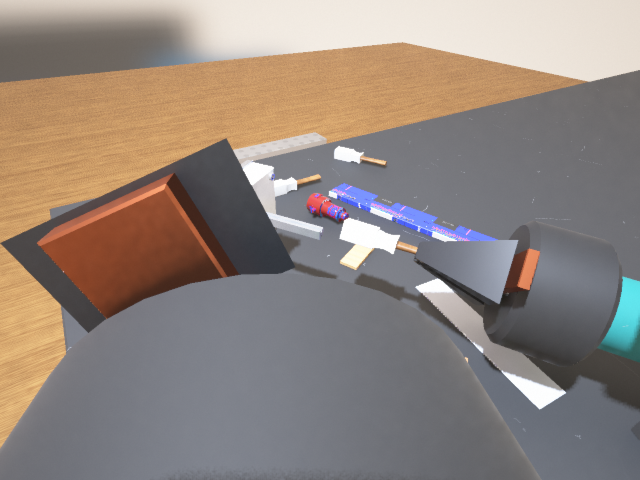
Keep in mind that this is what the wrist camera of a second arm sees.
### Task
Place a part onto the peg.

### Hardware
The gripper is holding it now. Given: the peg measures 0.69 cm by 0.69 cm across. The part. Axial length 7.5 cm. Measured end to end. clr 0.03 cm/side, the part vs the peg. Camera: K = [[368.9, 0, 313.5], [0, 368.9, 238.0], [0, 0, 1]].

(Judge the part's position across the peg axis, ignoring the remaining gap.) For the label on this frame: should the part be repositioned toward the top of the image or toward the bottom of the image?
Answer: Bottom
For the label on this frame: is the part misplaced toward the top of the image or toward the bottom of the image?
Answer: Top
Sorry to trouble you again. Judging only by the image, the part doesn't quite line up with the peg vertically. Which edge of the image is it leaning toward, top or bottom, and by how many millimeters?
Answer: Top, 8.2 mm
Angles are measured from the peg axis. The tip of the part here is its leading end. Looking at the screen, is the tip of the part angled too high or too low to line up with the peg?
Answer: Too high
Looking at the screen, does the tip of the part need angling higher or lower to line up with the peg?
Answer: Lower
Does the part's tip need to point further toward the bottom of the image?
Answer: Yes
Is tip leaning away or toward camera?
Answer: toward
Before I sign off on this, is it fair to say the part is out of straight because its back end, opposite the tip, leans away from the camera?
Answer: Yes
